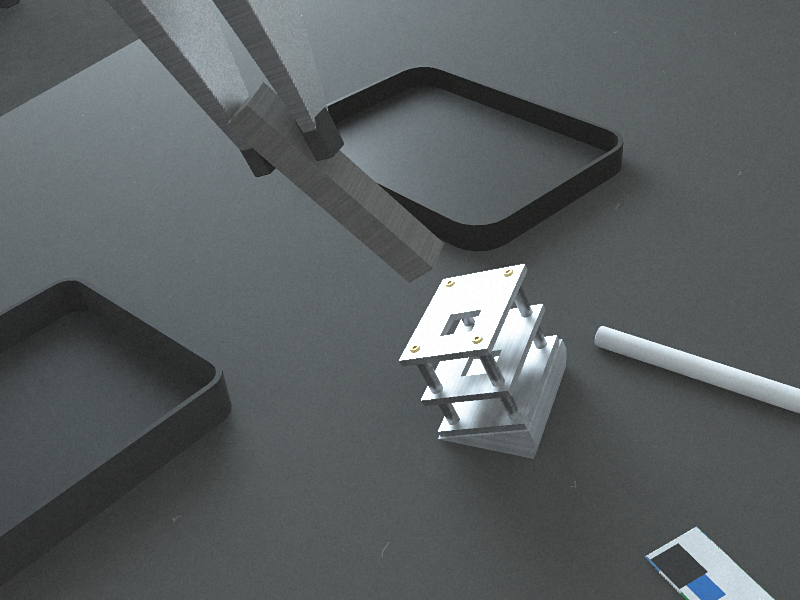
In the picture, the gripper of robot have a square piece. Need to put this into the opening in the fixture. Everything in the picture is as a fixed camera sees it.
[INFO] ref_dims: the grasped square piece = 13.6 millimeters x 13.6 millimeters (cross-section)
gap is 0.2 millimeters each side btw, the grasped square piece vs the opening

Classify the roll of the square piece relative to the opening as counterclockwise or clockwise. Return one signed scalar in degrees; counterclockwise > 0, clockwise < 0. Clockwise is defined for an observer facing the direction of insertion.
-2

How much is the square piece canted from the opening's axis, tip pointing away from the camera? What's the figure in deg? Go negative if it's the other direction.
-5

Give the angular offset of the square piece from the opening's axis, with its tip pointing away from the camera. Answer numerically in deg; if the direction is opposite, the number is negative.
-5

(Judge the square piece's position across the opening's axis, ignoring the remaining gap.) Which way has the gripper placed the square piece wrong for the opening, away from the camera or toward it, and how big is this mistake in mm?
Toward the camera, 1.8 mm.

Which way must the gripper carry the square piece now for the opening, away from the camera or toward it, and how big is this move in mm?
Away from the camera, 1.8 mm.
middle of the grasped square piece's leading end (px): [426, 263]
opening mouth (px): [460, 322]
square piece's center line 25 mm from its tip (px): [377, 219]
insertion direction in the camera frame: [0.42, 0.79, 0.44]
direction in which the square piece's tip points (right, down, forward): [0.72, 0.61, 0.33]
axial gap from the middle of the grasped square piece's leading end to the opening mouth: 29.8 mm
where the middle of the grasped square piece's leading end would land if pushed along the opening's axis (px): [458, 326]
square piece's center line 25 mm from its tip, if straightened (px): [397, 206]
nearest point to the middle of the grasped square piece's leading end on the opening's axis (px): [429, 259]
